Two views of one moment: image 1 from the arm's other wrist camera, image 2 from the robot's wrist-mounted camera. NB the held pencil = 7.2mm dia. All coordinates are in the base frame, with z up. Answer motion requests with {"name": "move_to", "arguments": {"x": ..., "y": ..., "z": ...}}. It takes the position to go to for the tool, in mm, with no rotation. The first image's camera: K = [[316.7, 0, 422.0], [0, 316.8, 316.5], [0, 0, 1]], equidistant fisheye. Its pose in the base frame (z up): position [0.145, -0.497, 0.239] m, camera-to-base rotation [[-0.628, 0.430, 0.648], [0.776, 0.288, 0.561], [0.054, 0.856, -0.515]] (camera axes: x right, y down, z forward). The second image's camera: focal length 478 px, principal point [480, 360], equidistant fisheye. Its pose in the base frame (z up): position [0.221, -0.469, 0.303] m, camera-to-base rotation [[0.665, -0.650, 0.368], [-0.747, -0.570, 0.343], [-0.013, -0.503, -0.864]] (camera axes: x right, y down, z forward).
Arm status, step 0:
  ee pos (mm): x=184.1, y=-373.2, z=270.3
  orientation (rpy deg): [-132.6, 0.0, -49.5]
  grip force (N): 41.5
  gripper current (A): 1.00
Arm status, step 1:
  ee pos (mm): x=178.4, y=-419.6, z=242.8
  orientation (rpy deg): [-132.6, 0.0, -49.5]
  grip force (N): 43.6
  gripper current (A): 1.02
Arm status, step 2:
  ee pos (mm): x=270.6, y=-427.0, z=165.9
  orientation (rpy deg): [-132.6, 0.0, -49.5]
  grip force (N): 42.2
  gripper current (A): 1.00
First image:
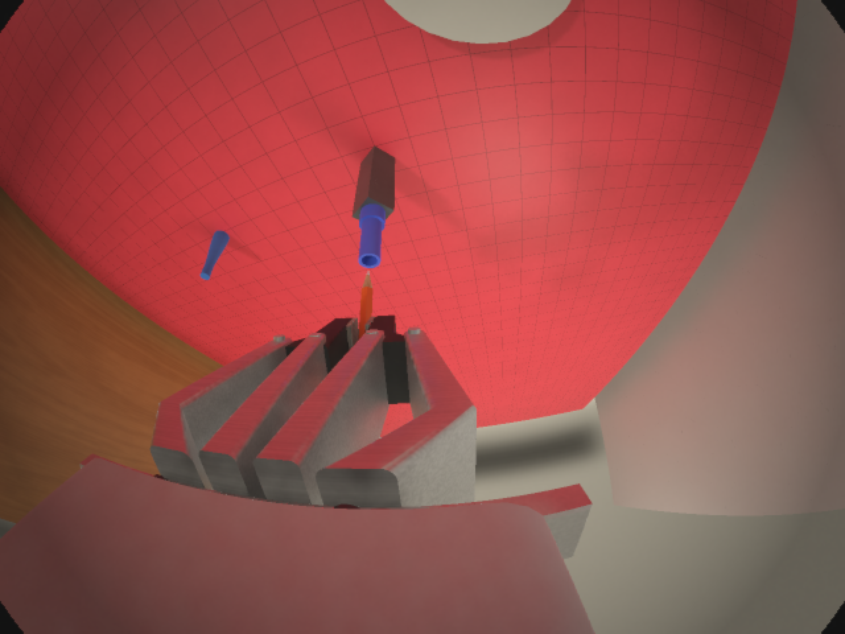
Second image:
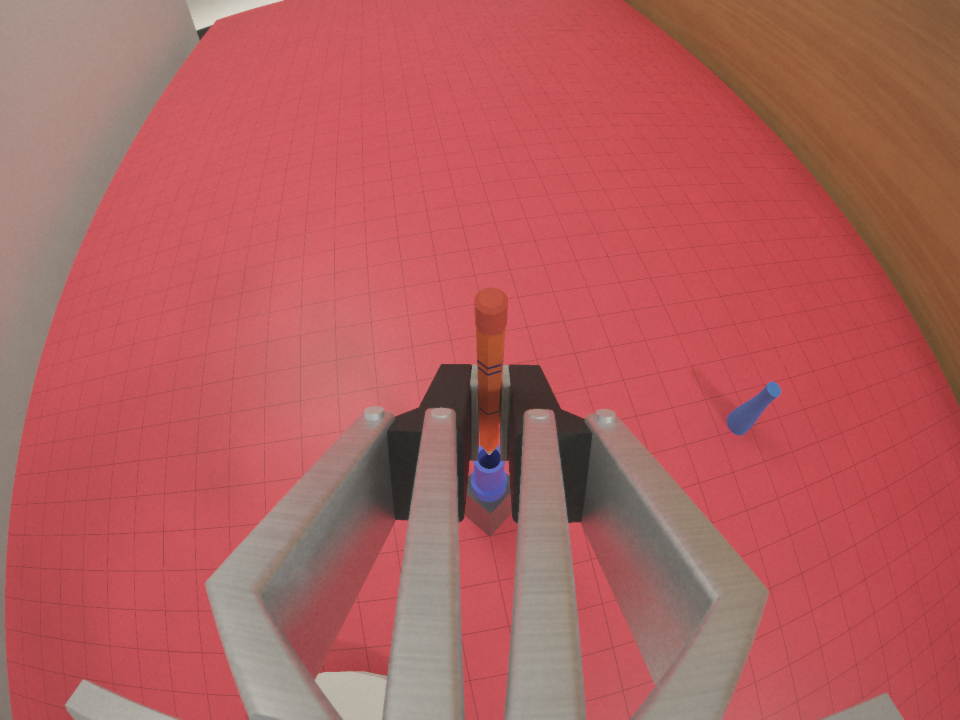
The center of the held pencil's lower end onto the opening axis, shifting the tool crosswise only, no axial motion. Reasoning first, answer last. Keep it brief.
Now at x=270.6, y=-427.0, z=165.9
Move by x=1.2, y=1.0, z=0.0
x: 270.6 + 1.2 = 271.8
y: -427.0 + 1.0 = -426.0
z: 165.9 + 0.0 = 165.9
Answer: {"name": "move_to", "arguments": {"x": 271.8, "y": -426.0, "z": 165.9}}

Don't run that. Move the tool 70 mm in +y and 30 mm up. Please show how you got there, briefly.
Now at x=270.6, y=-427.0, z=165.9
Move by x=0.0, y=70.0, z=30.0
x: 270.6 + 0.0 = 270.6
y: -427.0 + 70.0 = -357.0
z: 165.9 + 30.0 = 195.9
Answer: {"name": "move_to", "arguments": {"x": 270.6, "y": -357.0, "z": 195.9}}

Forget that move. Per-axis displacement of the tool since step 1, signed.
x=92.2, y=-7.4, z=-76.9

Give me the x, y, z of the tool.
x=270.6, y=-427.0, z=165.9
